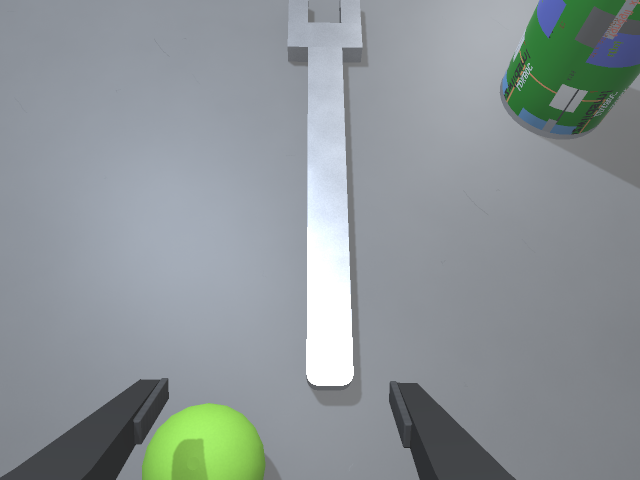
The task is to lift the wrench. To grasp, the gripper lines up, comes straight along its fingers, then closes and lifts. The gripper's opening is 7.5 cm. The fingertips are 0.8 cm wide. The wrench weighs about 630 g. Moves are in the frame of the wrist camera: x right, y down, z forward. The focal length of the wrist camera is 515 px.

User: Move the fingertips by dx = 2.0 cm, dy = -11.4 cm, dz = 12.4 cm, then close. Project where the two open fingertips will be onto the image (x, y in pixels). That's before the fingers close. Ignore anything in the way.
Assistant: (266, 131) and (395, 133)

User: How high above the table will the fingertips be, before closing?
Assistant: 1.0 cm

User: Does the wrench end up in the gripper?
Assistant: Yes

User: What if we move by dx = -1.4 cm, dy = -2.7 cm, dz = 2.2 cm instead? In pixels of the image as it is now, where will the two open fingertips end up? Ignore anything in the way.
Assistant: (149, 301) and (345, 304)

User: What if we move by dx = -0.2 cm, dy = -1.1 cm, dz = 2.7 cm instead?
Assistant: (184, 340) and (374, 343)
